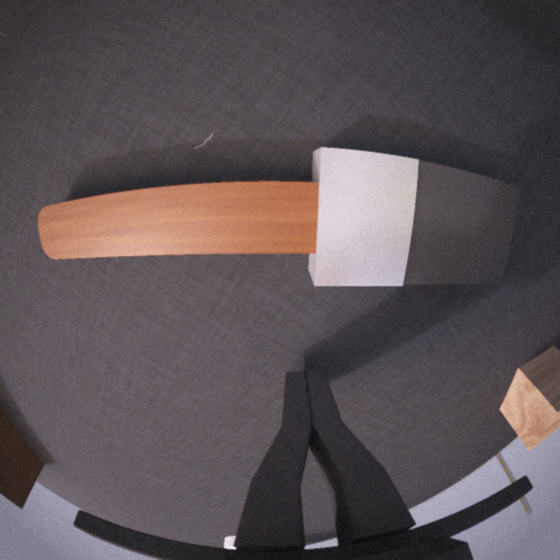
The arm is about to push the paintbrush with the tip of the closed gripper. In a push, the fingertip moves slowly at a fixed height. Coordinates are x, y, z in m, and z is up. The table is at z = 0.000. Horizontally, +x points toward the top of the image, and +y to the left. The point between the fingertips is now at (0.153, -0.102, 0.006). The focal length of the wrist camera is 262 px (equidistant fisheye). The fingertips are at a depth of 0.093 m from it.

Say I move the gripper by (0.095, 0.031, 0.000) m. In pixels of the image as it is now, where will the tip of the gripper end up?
(196, 100)

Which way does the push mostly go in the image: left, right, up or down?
up

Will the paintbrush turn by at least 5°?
Yes.
